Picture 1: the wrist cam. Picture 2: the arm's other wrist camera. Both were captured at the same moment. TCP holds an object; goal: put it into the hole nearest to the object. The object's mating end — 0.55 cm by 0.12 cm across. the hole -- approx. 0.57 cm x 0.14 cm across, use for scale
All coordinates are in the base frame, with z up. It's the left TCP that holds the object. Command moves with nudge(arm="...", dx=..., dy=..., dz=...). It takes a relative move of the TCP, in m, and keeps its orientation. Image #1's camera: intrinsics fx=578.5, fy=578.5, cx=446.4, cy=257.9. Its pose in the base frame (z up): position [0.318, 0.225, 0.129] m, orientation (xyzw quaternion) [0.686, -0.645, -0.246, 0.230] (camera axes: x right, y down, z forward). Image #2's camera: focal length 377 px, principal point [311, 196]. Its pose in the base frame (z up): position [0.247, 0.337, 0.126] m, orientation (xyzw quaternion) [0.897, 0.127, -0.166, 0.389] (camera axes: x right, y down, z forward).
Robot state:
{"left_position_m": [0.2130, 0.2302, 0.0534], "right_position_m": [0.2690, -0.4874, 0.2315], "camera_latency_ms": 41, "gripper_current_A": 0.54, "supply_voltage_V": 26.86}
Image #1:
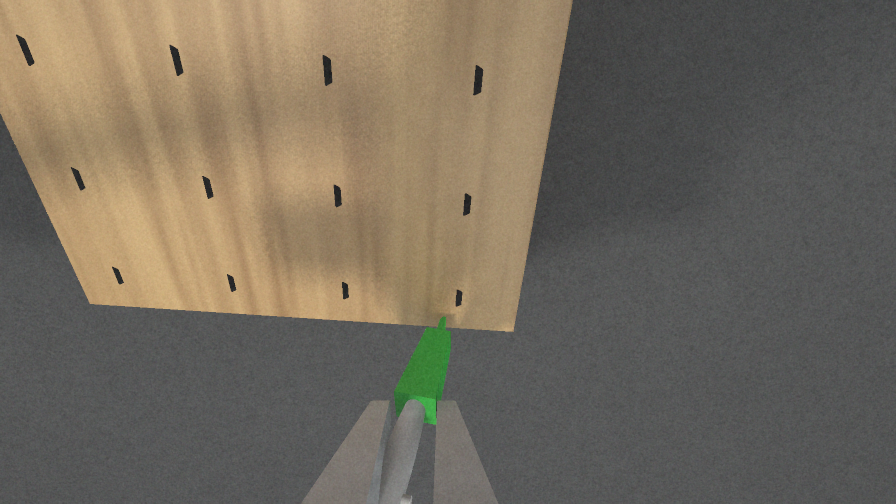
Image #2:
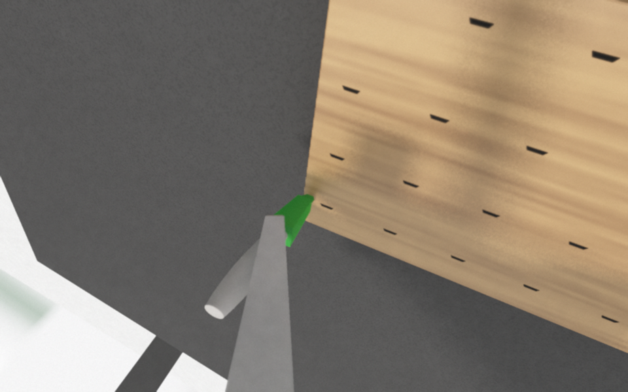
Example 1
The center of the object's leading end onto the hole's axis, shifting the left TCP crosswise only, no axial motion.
nudge(arm="left", dx=0.0074, dy=-0.0030, dz=0.0000)

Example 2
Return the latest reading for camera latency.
41 ms

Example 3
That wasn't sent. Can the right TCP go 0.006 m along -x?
nudge(arm="right", dx=-0.0060, dy=0.0000, dz=0.0000)
